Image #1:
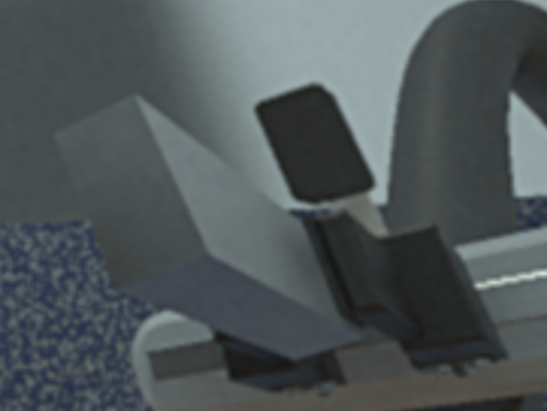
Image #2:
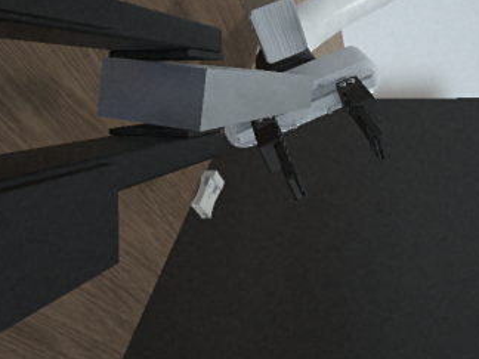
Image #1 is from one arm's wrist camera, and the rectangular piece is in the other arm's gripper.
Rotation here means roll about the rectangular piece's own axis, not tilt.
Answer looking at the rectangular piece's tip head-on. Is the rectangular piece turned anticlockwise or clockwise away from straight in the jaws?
anticlockwise
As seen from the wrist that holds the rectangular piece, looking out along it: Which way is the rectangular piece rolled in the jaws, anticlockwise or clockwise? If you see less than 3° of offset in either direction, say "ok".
clockwise
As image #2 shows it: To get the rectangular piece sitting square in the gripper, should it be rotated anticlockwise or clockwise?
anticlockwise
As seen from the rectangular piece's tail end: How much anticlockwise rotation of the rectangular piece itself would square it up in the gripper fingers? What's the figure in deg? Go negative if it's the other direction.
7
